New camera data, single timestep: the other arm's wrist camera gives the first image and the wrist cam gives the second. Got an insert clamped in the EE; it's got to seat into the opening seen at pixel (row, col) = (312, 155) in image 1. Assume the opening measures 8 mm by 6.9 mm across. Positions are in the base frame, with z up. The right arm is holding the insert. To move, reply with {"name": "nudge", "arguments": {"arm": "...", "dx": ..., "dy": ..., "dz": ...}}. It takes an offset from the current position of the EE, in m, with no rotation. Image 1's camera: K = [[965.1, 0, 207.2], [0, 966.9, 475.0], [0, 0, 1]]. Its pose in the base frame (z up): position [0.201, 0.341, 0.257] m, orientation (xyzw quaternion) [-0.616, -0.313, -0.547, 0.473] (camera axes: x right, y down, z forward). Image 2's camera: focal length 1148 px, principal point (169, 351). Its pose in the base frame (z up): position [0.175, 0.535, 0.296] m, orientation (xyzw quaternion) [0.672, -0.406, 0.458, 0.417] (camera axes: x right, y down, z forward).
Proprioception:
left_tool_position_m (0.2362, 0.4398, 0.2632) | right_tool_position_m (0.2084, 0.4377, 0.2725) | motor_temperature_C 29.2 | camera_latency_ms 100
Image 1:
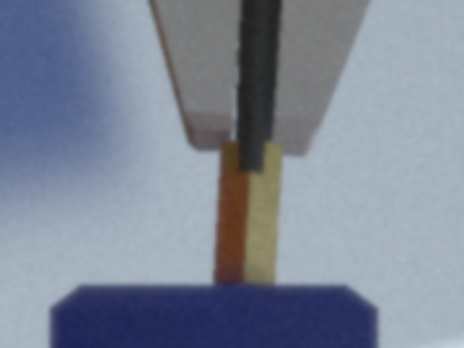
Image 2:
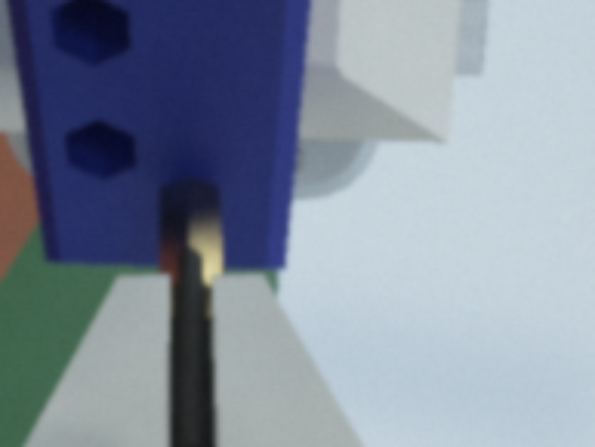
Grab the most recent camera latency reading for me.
100 ms
